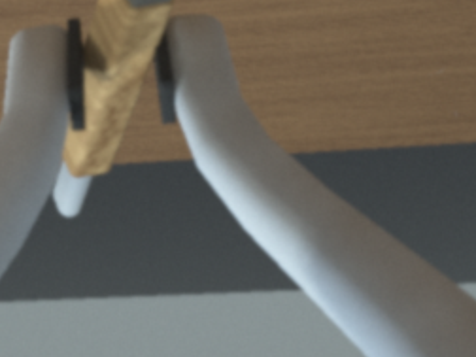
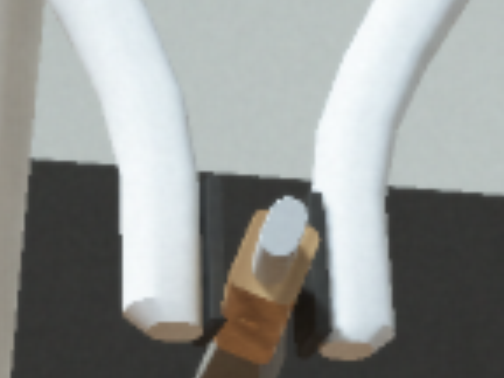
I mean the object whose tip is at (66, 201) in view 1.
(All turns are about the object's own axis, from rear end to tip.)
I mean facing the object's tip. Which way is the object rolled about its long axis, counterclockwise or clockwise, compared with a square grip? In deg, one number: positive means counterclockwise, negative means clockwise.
-19
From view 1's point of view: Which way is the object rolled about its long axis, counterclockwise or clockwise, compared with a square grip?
counterclockwise
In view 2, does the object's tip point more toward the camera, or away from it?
toward
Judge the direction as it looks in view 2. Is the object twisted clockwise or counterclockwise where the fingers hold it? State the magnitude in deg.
19° clockwise
